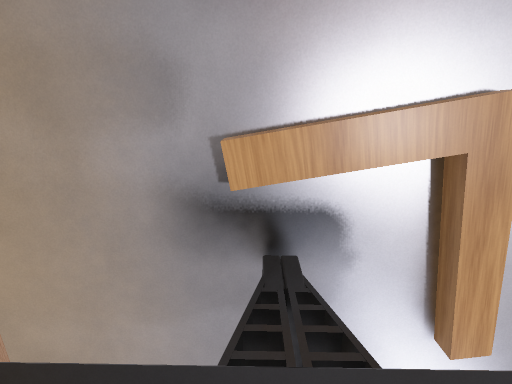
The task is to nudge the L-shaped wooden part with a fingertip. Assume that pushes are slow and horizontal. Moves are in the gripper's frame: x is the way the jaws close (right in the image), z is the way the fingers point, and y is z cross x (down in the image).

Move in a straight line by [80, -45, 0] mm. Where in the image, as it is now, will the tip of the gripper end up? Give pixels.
[503, 164]

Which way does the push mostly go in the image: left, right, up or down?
right

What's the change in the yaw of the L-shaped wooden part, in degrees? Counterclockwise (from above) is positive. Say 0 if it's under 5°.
0
